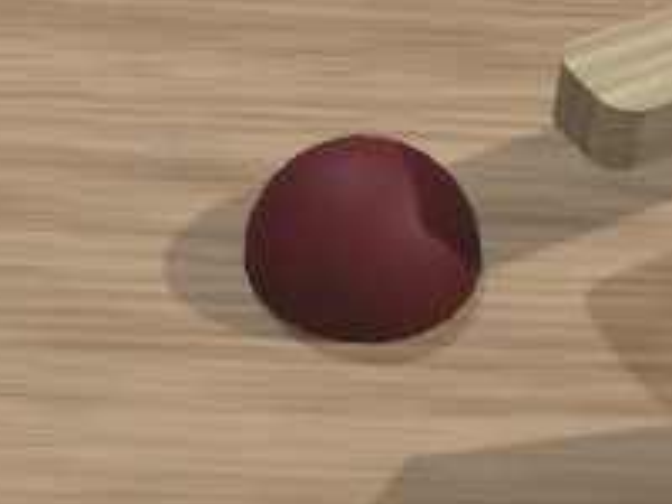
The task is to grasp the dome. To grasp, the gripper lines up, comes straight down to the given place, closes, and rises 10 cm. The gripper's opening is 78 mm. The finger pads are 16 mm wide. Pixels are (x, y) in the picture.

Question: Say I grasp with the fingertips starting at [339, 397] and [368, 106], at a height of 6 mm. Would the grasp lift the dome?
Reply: Yes
